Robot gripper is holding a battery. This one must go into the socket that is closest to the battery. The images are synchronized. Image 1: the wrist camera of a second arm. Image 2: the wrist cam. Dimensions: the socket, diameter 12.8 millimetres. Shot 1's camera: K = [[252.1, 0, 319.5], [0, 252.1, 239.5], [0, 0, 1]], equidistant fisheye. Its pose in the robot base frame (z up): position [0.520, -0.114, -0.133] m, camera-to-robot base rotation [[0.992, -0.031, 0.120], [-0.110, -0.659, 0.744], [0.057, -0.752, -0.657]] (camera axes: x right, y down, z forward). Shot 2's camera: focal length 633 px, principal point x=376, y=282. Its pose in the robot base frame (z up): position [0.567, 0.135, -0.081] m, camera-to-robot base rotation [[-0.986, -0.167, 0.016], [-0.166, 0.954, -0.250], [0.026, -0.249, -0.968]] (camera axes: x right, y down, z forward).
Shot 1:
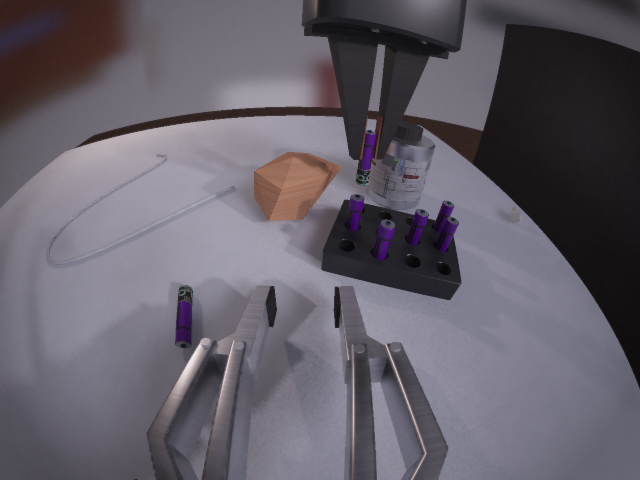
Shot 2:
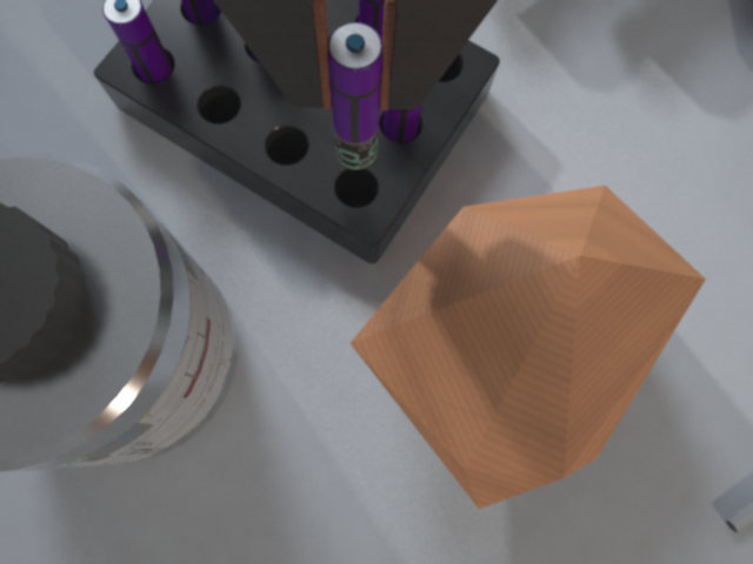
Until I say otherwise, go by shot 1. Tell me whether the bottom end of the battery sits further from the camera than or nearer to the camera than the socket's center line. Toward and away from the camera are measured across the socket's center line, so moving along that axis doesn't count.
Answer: further
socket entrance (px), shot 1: x=357, y=209
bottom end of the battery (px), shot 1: x=361, y=182
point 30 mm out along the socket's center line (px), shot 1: x=362, y=179
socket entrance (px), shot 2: x=356, y=187
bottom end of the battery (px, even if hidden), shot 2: x=356, y=151
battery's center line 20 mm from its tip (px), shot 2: x=355, y=110
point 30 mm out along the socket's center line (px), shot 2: x=356, y=139
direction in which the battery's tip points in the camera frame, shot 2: [-0.03, 0.25, 0.97]
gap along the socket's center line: 26 mm
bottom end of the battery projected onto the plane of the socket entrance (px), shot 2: x=356, y=190
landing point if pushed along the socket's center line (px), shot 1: x=357, y=208
